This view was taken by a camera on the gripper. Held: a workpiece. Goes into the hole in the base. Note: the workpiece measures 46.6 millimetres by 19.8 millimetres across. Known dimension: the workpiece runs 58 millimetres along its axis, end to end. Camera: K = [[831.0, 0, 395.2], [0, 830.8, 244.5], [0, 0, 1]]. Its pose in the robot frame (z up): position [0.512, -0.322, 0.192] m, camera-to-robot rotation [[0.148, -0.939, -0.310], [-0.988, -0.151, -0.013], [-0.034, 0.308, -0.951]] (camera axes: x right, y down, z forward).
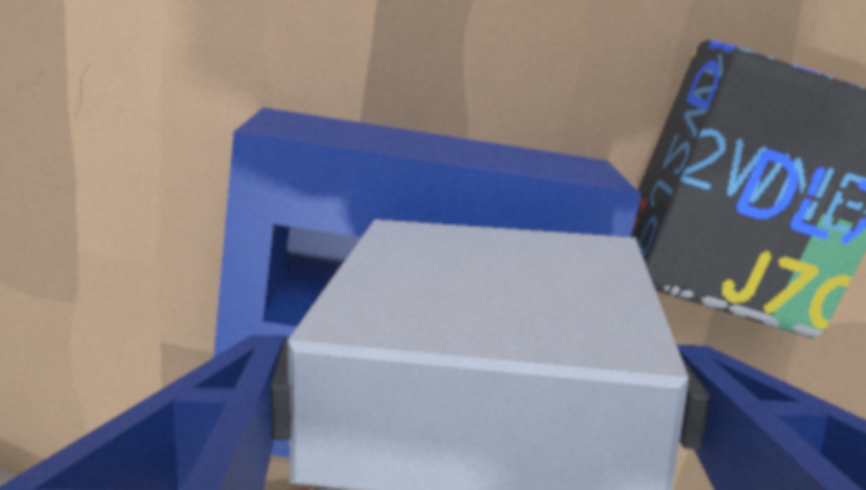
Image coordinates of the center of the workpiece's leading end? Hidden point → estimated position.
(498, 278)

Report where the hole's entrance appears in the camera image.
(384, 291)

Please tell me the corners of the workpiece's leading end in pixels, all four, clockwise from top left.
(380, 224), (628, 241), (617, 334), (379, 313)

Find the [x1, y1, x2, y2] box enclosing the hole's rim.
[262, 223, 510, 356]

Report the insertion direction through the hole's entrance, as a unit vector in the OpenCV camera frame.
[0.03, -0.31, 0.95]

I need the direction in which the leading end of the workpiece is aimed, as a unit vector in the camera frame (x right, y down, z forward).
[0.16, -0.29, 0.94]

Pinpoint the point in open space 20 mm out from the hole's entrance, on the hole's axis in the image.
(379, 330)

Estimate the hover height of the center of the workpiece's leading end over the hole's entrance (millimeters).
15.3

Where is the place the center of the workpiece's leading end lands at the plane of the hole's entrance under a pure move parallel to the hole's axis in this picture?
(492, 252)

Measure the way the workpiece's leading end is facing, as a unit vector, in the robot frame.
[0.00, -0.13, -0.99]

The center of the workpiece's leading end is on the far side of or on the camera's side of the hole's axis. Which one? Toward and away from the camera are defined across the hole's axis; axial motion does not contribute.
Camera's side

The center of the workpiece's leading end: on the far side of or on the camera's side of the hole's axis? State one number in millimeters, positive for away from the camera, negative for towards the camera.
-7.5

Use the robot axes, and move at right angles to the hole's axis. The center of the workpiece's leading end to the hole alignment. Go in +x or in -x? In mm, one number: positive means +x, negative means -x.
-11.9

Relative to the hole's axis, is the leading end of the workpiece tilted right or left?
Right

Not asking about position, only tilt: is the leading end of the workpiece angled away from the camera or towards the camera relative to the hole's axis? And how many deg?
1 degree away

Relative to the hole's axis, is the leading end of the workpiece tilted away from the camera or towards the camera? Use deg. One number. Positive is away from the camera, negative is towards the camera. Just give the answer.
+1

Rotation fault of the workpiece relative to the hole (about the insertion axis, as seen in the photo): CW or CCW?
CCW

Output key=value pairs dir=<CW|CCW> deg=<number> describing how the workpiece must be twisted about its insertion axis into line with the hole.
dir=CW deg=7

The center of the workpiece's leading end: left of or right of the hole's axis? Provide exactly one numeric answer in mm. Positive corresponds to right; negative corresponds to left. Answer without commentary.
+22.4

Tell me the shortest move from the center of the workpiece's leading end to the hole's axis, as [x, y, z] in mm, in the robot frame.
[-11.9, 20.4, 0.0]
